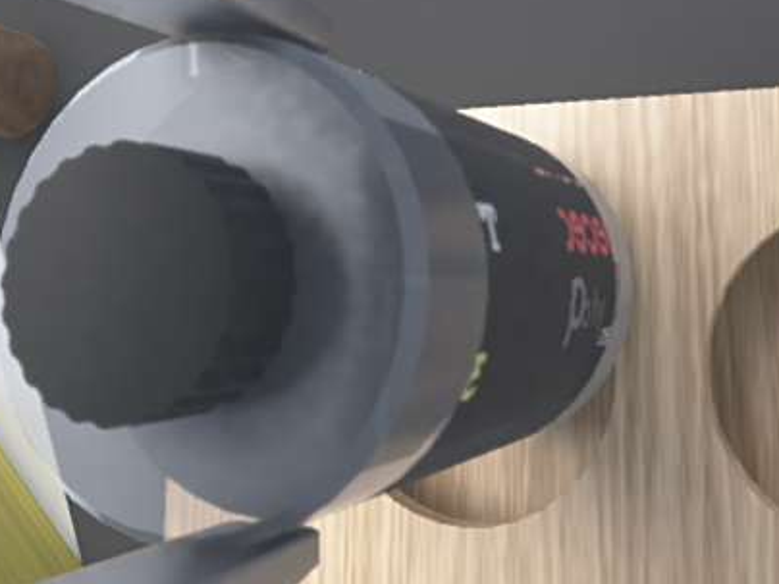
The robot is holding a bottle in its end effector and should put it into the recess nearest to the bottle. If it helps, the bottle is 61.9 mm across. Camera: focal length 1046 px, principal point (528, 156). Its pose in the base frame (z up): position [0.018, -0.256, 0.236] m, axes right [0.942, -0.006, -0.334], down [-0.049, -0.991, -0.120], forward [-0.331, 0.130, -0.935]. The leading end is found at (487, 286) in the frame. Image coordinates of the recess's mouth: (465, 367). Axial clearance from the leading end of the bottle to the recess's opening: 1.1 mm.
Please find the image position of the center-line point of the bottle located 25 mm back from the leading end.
(436, 285)
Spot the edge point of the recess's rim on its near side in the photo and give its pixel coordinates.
(615, 356)
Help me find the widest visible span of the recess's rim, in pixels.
316
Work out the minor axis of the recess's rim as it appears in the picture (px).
285
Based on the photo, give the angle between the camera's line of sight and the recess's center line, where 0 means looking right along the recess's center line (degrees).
23
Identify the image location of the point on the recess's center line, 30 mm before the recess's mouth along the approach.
(400, 378)
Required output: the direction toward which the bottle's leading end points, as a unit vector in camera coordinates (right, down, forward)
[0.33, 0.12, 0.93]
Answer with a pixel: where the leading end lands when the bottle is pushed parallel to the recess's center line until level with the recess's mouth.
(489, 286)
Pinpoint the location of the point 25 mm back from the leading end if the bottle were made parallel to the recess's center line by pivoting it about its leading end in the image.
(436, 285)
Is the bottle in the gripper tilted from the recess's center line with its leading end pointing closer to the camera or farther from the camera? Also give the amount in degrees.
0°
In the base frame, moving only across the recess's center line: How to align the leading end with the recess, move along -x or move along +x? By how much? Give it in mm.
5.3 mm -x
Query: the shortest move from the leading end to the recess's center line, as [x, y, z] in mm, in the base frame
[-5.3, -16.5, 0.0]
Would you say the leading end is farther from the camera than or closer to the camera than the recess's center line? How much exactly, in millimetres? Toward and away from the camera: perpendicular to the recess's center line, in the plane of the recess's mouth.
6.6 mm closer
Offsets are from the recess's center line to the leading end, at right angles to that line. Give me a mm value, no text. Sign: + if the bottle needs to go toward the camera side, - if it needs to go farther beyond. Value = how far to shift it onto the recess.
-6.6
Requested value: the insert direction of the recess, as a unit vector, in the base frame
[0.00, 0.00, -1.00]
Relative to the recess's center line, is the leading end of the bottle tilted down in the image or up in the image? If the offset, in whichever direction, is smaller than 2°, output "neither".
neither
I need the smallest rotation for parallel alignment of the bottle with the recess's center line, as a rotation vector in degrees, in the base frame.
[0, 0, 0]
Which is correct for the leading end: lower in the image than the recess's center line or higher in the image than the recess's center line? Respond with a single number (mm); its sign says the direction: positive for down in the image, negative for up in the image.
-16.0
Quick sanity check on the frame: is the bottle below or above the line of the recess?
Above
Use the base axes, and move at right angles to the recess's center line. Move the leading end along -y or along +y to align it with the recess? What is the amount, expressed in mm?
16.5 mm -y
